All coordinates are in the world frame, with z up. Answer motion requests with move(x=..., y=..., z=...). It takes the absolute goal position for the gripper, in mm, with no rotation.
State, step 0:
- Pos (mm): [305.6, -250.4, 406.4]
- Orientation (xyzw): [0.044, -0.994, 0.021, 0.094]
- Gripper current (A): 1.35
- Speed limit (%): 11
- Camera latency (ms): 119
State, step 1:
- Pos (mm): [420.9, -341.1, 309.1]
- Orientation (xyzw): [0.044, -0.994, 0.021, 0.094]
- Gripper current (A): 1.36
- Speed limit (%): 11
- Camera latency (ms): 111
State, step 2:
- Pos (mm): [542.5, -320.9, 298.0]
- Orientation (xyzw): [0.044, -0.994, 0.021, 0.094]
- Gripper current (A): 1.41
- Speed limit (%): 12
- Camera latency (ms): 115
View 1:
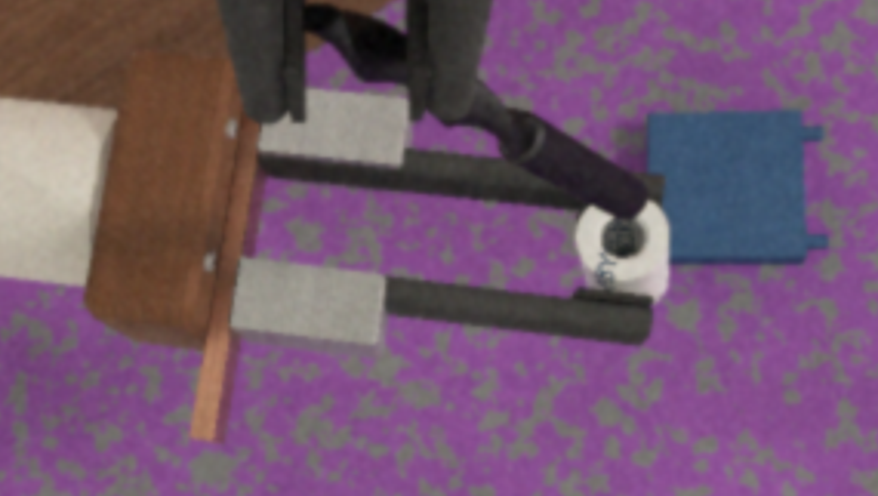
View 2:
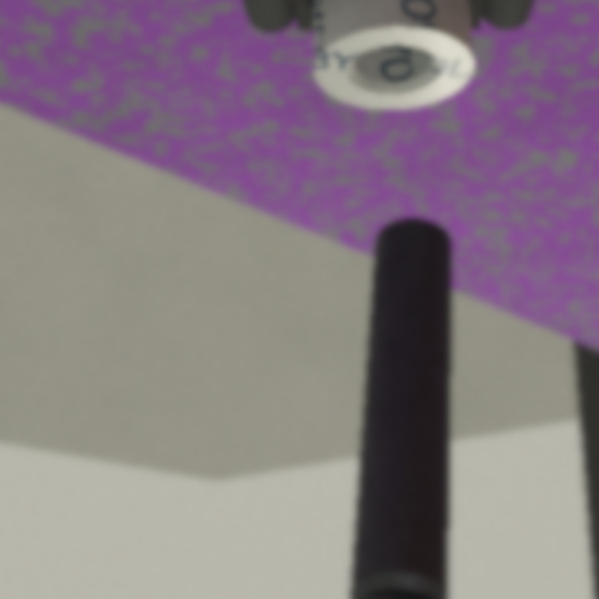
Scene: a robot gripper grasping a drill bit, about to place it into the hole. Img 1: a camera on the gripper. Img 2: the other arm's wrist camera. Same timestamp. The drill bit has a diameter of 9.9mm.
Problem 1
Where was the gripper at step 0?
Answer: [305.6, -250.4, 406.4]

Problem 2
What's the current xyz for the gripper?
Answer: [542.5, -320.9, 298.0]

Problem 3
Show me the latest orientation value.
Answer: [0.044, -0.994, 0.021, 0.094]
